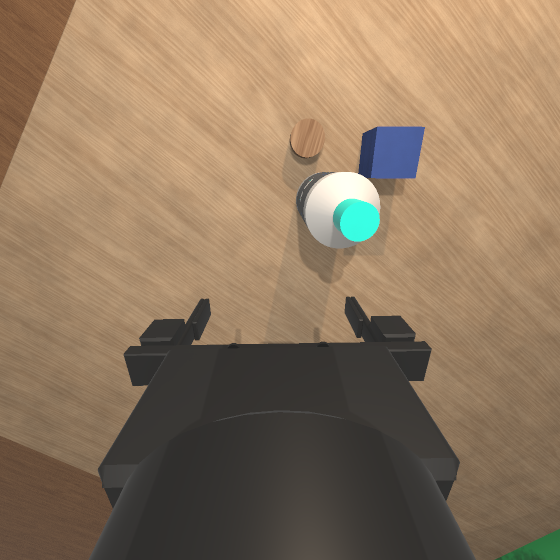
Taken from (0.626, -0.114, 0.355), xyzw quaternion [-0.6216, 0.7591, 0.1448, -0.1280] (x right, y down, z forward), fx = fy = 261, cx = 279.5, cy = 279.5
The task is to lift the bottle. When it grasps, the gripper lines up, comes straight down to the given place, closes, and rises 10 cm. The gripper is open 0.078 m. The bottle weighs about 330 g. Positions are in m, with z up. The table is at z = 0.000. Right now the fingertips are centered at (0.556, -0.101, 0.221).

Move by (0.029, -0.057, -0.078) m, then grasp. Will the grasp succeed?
Yes.

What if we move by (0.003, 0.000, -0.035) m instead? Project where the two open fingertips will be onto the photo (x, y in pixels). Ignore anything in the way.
(220, 279) and (332, 278)

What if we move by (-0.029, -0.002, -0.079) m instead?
(242, 292) and (328, 291)

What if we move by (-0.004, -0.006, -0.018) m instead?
(227, 298) and (347, 296)

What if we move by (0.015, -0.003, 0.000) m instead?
(208, 282) and (348, 280)
